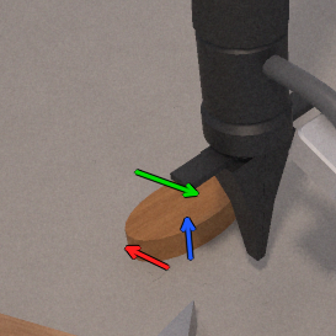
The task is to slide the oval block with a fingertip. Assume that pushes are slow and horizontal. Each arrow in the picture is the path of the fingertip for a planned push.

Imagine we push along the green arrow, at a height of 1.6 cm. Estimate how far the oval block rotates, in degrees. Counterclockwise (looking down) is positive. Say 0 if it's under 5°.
-23
